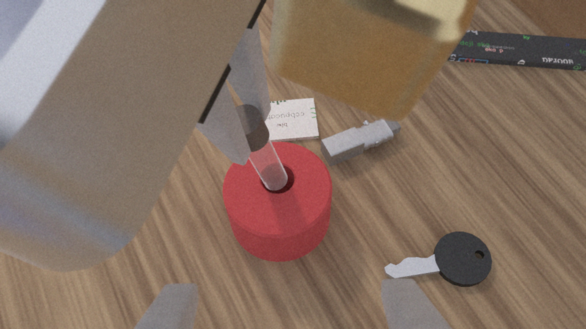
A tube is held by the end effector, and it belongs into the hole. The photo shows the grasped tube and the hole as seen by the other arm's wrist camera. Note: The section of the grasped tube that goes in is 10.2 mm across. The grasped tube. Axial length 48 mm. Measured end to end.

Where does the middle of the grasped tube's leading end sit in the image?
(276, 180)
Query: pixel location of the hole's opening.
(277, 178)
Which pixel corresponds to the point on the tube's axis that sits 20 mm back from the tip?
(264, 158)
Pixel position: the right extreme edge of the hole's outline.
(294, 176)
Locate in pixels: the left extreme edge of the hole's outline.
(260, 179)
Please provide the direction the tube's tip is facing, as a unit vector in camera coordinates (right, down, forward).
[0.20, 0.45, 0.87]
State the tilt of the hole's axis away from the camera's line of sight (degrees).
30
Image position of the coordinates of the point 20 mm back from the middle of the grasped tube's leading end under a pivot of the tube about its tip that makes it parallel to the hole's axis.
(273, 154)
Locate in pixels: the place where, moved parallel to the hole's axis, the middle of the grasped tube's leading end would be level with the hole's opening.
(276, 181)
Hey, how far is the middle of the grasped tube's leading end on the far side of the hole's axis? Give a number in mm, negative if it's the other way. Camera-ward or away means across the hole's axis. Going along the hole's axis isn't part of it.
-1.7
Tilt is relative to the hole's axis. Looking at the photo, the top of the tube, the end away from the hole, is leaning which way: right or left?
left
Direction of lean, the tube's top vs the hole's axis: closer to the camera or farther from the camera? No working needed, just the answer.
Closer
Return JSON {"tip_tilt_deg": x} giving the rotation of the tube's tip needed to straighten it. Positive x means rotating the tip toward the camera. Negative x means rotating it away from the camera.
{"tip_tilt_deg": 3}
